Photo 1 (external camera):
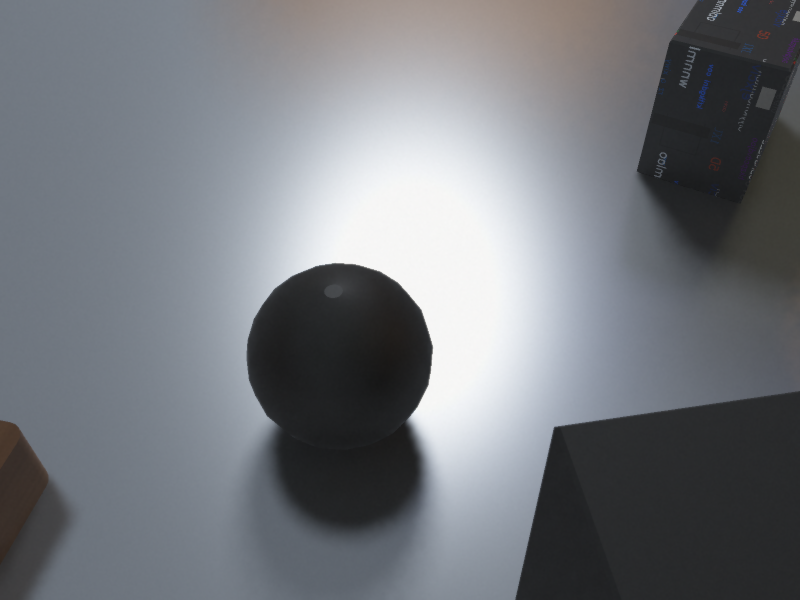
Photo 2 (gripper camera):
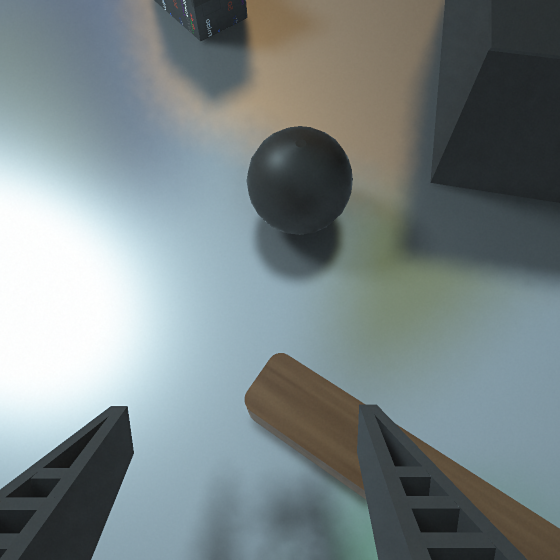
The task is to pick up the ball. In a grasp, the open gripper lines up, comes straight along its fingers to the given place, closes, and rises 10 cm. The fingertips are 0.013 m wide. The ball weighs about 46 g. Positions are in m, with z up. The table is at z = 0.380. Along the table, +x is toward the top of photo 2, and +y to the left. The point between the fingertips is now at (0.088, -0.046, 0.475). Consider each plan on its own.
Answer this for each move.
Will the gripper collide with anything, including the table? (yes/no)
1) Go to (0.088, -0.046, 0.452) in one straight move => no
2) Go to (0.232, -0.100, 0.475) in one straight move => no
